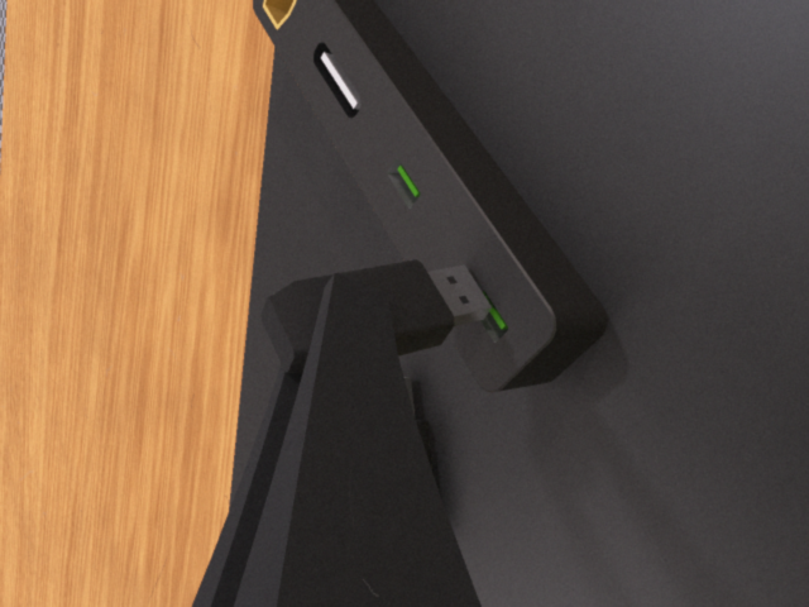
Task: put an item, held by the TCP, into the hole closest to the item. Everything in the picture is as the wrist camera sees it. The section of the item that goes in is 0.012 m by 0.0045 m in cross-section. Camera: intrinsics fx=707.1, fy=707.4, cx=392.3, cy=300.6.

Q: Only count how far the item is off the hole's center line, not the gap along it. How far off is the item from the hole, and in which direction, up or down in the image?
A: 4.6 mm up
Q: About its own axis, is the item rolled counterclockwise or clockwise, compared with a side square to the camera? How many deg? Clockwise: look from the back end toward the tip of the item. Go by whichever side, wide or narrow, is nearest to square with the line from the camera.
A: Counterclockwise, 30°
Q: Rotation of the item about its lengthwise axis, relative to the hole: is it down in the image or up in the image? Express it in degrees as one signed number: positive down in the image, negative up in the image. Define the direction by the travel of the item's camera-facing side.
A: +1
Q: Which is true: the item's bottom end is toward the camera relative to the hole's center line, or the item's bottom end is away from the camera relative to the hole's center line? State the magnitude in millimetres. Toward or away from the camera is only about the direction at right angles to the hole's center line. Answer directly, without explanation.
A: Away, 2.7 mm
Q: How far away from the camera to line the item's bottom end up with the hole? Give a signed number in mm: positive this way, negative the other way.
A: -2.7
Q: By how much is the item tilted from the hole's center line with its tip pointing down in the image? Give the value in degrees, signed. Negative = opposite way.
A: -8
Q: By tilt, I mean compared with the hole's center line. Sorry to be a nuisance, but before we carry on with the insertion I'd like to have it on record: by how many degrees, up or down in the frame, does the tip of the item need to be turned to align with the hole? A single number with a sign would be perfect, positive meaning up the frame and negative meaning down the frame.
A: -8°
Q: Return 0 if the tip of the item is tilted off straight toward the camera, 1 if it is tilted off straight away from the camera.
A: 0
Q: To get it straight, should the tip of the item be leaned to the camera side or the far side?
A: Lean it 10° to the far side.
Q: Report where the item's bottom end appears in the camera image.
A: (474, 291)
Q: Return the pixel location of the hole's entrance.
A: (486, 312)
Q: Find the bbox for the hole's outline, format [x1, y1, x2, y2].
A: [465, 282, 509, 343]
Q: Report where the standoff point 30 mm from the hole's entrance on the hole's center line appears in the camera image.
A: (380, 319)
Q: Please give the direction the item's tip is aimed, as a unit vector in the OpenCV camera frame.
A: [0.83, -0.18, 0.52]
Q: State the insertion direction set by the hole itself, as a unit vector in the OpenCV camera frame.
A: [0.75, -0.03, 0.66]
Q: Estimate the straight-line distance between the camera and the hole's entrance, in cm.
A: 15.2 cm
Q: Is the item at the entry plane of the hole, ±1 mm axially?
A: Yes
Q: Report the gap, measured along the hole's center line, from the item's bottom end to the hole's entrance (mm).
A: 0.7 mm
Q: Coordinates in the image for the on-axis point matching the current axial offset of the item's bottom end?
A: (484, 312)
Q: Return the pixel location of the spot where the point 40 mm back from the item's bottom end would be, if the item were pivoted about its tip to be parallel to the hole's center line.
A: (324, 296)
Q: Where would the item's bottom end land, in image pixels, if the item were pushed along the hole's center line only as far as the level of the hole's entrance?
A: (476, 291)
